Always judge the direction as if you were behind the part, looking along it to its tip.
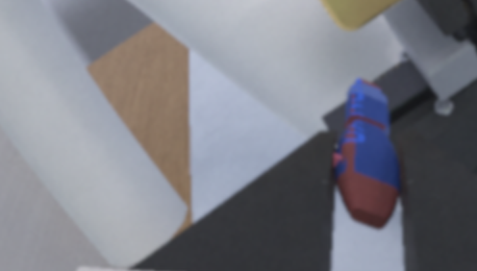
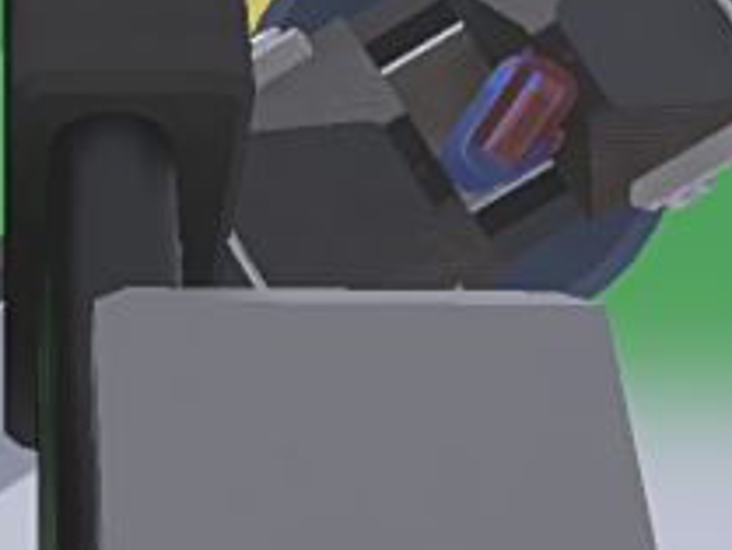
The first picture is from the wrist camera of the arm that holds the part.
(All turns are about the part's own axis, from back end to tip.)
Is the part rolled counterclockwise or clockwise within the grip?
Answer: clockwise
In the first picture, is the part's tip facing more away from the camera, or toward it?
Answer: away
